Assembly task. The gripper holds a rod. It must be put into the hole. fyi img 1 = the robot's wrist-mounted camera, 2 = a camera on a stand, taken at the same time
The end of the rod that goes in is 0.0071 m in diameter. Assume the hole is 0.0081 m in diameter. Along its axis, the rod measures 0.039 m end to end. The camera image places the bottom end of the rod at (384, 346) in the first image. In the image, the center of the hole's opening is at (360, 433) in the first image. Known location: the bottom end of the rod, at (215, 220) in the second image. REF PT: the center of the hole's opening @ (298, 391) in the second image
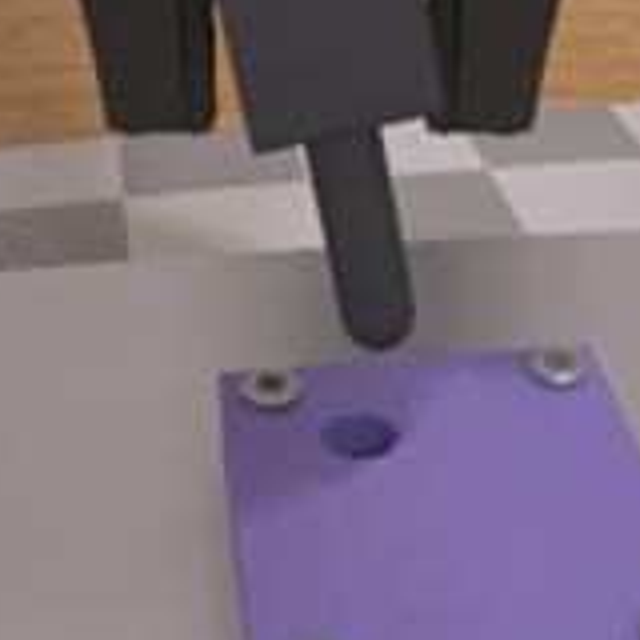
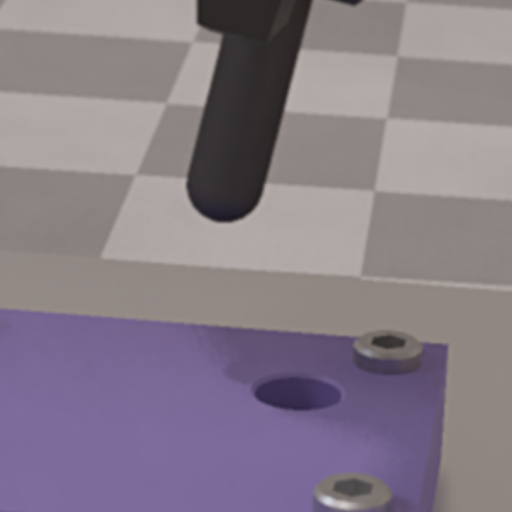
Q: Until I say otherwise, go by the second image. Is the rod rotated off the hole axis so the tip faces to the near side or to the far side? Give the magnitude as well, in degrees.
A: Near side, 8.9 degrees
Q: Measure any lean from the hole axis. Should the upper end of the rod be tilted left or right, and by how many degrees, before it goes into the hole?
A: Left, 12.0 degrees
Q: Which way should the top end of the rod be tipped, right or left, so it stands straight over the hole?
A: It should be tipped left.
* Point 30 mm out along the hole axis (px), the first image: (365, 179)
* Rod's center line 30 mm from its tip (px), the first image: (321, 36)
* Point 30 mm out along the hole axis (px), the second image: (311, 82)
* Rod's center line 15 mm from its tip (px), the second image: (256, 61)
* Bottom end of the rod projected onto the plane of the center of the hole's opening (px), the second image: (210, 387)
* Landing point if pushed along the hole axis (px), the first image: (380, 481)
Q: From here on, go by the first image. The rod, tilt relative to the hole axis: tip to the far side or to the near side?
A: Near side
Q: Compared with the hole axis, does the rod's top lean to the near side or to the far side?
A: Far side
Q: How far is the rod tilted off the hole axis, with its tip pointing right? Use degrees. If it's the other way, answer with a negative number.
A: 11.9
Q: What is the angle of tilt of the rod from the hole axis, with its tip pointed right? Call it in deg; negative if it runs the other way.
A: 11.9
